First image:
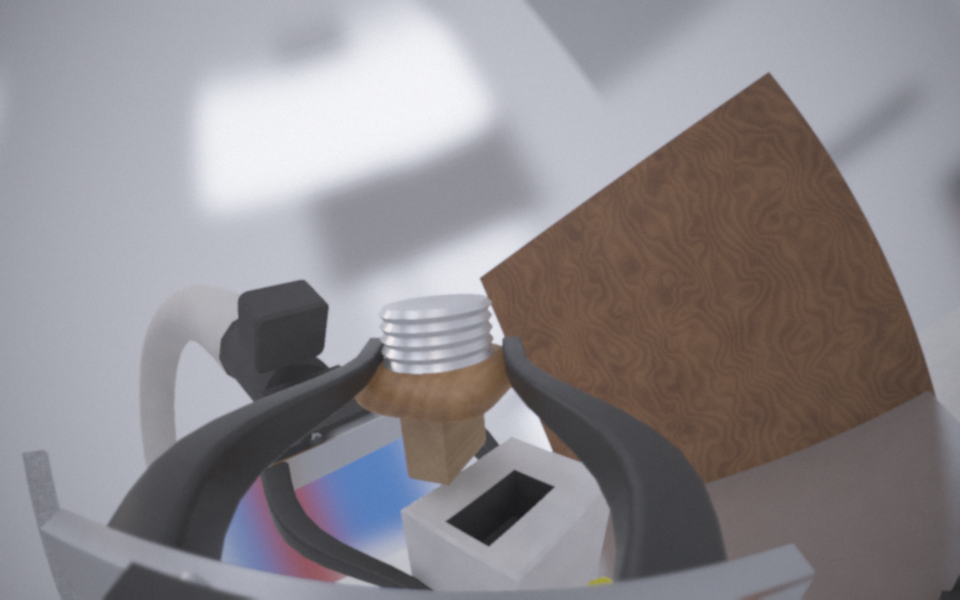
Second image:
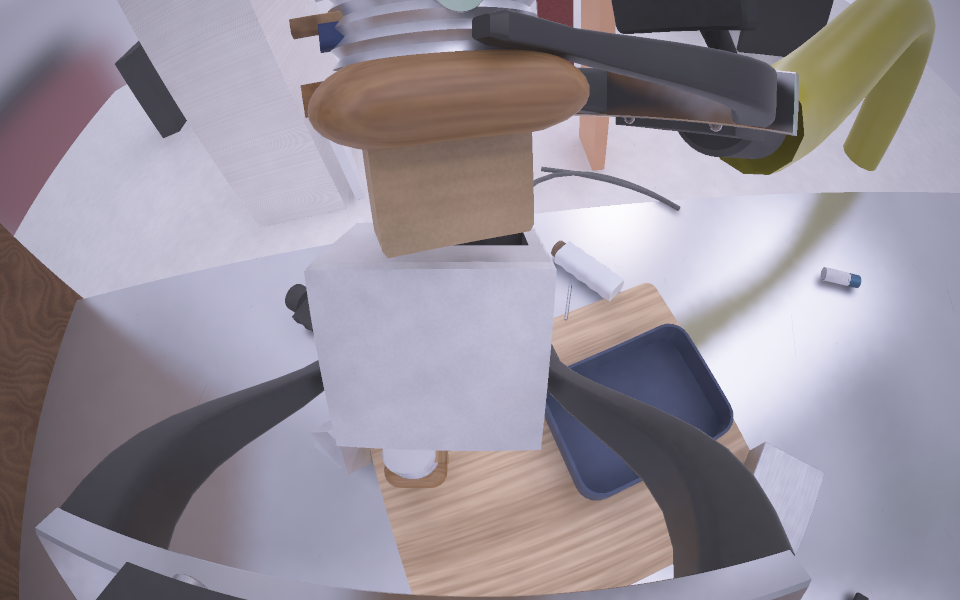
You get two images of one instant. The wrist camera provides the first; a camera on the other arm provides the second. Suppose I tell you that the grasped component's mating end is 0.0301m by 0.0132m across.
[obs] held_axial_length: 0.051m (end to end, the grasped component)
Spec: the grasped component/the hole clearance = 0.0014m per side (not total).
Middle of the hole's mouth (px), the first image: (503, 504)
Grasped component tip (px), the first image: (450, 460)
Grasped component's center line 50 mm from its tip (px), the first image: (435, 303)
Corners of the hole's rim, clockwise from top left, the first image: (444, 521), (514, 469), (555, 486), (488, 547)
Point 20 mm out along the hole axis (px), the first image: (503, 449)
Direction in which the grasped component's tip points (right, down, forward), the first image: [0.07, 0.99, 0.13]
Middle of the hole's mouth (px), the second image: (460, 237)
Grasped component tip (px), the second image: (452, 233)
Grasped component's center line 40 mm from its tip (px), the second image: (435, 31)
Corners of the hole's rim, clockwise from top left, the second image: (402, 230), (522, 230), (528, 245), (391, 246)
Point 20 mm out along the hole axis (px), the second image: (460, 158)
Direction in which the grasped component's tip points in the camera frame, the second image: [0.06, 0.87, 0.50]
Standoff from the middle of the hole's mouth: 0.006 m
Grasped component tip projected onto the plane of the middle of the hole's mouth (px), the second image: (453, 263)
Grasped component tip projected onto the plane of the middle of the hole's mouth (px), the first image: (451, 475)
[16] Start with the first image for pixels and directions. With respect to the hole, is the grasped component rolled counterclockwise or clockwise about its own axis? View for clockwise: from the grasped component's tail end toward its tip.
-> Counterclockwise
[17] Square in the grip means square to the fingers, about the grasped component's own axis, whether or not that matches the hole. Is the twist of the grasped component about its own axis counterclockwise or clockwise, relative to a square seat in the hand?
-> Clockwise
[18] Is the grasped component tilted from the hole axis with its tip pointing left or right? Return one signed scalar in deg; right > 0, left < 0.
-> +3
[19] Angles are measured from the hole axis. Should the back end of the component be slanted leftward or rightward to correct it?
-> It should be slanted rightward.
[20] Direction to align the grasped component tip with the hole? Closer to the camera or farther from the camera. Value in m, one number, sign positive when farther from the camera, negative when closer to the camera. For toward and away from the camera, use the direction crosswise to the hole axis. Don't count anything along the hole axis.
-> -0.015
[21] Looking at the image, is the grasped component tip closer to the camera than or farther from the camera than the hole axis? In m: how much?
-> Farther, 0.015 m
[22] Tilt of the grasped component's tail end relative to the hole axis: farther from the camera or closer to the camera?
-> Farther
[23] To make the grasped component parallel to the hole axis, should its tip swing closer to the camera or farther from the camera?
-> Farther
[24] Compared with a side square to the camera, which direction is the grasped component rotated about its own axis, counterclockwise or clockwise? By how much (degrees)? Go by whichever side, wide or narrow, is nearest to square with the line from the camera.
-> Clockwise, 28°
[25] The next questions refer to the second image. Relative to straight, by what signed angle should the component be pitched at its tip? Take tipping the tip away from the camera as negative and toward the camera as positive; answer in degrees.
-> +7°
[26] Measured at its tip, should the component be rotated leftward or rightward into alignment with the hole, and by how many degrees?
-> Leftward, 4°
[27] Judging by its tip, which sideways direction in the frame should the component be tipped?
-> Left
